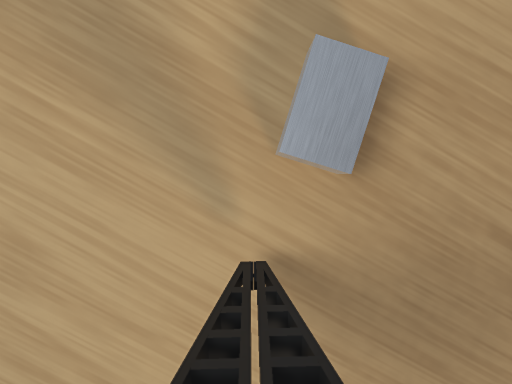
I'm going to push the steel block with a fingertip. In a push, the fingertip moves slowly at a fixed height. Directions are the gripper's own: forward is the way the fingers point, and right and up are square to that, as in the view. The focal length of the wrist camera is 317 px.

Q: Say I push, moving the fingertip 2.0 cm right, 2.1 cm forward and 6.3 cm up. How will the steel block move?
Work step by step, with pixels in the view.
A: The push goes from (253, 265) to (291, 128).
In the view, it goes mostly up.
The center of mass is at (327, 110).
The push's line passes left of the center of mass.
Pushing up, left of the center of mass, turns it clockwise.
Answer: It slides, and turns clockwise by about 10° (seen from above).

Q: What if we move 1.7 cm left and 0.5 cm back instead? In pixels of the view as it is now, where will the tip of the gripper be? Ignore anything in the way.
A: (218, 273)

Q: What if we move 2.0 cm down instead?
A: (253, 297)
